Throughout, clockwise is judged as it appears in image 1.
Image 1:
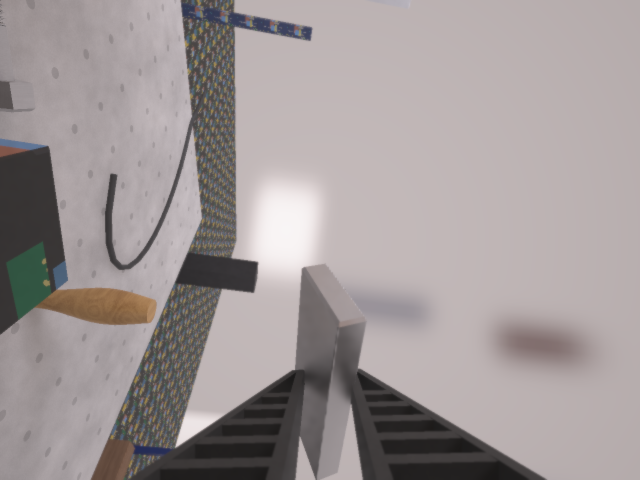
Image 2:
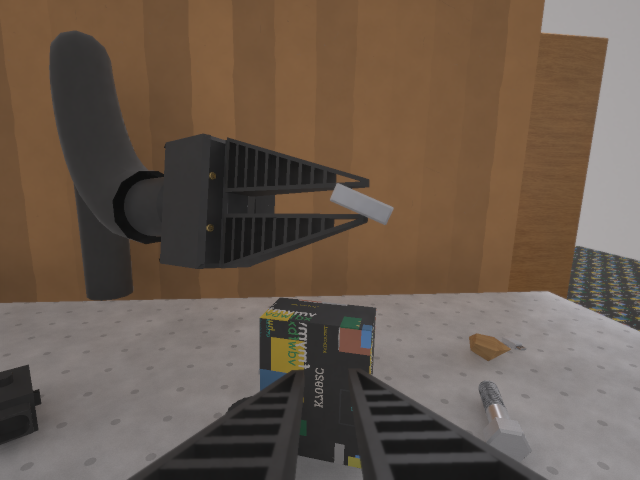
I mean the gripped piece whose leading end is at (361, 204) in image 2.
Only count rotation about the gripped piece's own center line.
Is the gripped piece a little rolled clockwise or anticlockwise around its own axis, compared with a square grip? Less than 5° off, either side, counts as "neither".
Anticlockwise
